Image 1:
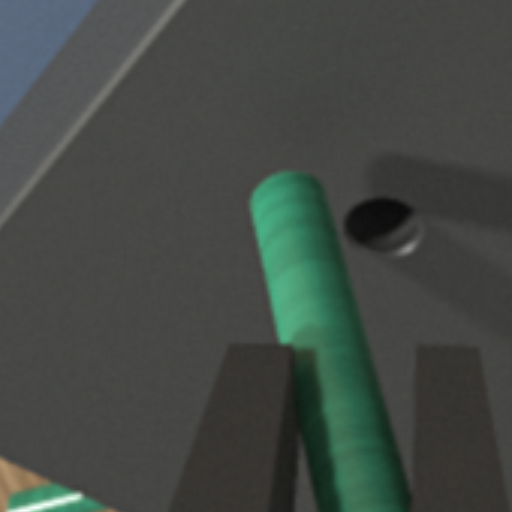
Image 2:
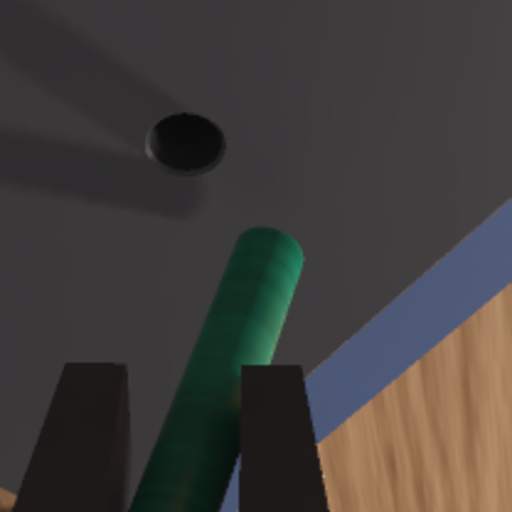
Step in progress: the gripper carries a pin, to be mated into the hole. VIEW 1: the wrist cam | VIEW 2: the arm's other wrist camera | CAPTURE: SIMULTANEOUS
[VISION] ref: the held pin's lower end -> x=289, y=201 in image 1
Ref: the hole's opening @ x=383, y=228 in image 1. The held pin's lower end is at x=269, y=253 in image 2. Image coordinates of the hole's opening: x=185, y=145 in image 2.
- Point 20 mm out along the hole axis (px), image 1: x=376, y=375
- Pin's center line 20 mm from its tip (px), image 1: x=326, y=351
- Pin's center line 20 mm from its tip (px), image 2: x=216, y=397
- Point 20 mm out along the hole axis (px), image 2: x=174, y=278
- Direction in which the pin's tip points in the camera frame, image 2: [0.24, -0.56, 0.79]
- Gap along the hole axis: 6.4 mm
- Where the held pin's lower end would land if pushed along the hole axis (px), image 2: x=268, y=213
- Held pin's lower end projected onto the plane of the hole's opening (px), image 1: x=294, y=158
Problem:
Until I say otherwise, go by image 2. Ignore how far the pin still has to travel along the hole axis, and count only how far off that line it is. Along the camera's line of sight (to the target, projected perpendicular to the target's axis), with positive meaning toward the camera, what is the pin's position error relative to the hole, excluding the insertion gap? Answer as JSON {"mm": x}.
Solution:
{"mm": -8.7}
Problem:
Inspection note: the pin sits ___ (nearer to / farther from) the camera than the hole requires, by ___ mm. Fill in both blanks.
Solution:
Farther from, 8.7 mm
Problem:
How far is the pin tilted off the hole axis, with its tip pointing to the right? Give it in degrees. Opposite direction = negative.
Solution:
14
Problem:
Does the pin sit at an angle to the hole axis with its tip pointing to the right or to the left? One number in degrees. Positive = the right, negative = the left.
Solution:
14
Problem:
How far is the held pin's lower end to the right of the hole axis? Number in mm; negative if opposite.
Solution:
9.0
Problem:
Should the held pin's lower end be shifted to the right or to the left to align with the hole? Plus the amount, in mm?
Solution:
9.0 mm left
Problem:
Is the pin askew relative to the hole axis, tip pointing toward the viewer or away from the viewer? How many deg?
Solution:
1° toward
